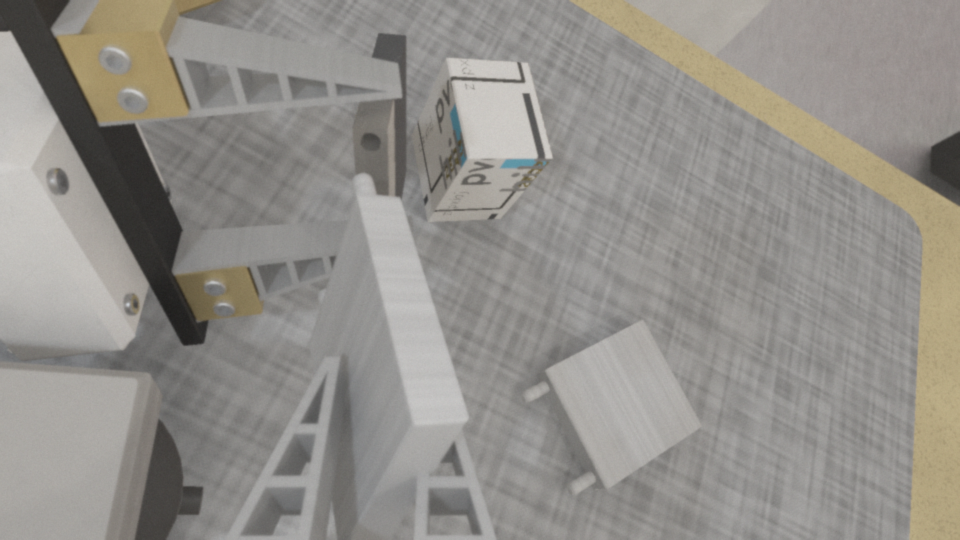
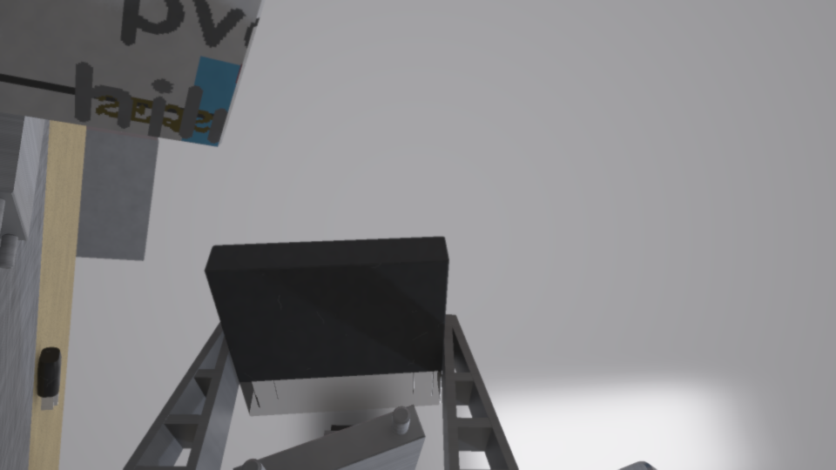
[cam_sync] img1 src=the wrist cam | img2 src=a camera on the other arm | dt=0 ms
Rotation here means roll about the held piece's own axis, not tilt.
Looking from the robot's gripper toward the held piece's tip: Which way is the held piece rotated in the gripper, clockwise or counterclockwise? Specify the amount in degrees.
clockwise, 20°
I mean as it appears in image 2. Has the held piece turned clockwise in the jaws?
no
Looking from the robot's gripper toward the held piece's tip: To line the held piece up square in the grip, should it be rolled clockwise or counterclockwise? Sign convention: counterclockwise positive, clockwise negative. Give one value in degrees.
20
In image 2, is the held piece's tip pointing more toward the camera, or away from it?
toward
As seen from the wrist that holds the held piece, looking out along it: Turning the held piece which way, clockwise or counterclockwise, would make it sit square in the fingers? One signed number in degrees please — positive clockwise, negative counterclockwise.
-20
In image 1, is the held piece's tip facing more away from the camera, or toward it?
away
